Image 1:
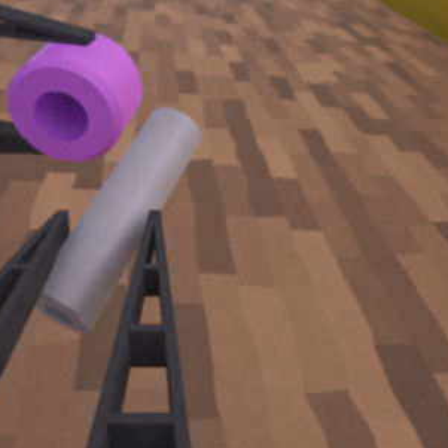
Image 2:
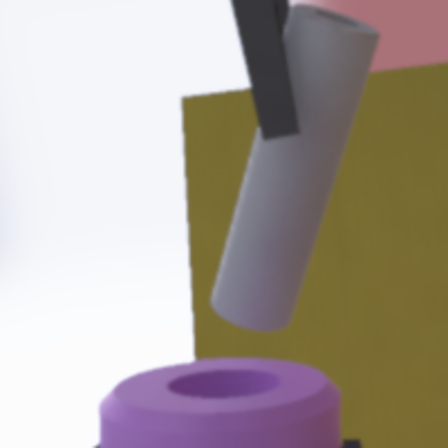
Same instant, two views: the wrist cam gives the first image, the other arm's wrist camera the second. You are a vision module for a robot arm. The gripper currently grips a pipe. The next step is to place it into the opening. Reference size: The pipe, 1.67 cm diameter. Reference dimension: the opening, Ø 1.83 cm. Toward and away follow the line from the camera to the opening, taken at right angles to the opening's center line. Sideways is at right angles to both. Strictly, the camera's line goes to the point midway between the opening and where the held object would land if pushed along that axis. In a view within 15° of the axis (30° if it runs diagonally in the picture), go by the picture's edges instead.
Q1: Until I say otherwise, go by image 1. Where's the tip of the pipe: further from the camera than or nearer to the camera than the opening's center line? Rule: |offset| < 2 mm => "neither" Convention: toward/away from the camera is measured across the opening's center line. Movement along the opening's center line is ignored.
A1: nearer
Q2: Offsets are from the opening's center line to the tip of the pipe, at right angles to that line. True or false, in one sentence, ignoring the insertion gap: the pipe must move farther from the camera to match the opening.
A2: True, it must move farther from the camera.
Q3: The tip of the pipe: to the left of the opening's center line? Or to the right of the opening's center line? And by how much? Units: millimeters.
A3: right, 31.3 mm
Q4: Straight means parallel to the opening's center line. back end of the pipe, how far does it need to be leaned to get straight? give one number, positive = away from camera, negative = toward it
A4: -24°
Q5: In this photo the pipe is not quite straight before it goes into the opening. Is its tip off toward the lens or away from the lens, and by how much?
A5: Toward the lens, 24°
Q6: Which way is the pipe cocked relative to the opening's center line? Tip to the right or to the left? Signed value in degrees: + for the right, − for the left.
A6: 3
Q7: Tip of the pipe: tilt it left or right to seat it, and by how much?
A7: Left by 3°
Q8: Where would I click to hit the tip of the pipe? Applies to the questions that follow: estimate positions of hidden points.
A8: (176, 127)
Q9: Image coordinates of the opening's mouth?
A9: (60, 117)
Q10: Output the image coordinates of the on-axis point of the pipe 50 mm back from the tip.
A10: (84, 273)
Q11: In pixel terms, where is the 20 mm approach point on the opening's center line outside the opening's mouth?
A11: (32, 151)
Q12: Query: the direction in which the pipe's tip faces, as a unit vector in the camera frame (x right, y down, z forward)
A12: [0.40, -0.67, 0.62]
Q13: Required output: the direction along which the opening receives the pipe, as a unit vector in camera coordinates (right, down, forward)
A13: [0.16, -0.45, 0.88]
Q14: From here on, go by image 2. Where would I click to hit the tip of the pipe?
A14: (251, 309)
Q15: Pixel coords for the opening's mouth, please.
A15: (225, 382)
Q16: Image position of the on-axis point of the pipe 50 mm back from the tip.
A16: (319, 76)
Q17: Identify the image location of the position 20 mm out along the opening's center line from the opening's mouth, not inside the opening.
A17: (222, 260)
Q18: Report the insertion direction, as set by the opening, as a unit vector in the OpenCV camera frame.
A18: [0.00, 0.99, 0.13]
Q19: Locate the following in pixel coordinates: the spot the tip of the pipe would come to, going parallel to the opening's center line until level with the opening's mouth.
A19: (252, 333)
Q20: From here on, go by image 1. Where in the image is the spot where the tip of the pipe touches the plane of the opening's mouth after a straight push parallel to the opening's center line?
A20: (180, 119)
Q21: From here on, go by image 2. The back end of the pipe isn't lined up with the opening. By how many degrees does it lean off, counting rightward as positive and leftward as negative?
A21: +15°
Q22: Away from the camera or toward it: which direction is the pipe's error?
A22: Away from the camera.
